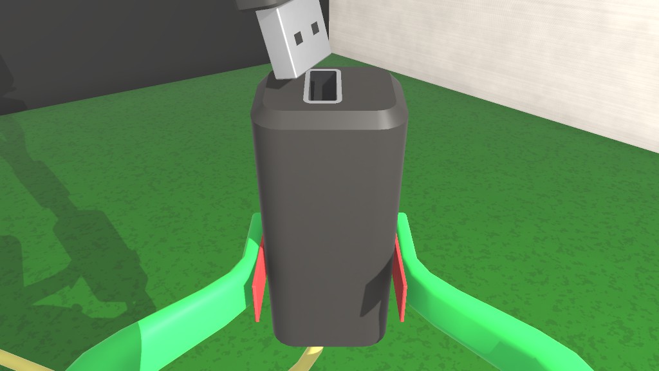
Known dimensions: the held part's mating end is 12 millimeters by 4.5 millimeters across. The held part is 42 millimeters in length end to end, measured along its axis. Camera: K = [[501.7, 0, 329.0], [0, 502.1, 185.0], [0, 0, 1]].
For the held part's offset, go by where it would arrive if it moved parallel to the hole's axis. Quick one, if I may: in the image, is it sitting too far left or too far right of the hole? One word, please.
left
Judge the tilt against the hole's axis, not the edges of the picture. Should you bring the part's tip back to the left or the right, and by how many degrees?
The left, 13°
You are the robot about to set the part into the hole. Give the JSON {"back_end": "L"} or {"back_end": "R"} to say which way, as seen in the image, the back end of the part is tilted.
{"back_end": "L"}
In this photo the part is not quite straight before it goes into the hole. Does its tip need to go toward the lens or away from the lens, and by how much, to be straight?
Away from the lens, 7°
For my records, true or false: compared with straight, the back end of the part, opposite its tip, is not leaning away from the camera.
False
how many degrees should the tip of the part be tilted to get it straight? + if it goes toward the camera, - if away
-7°
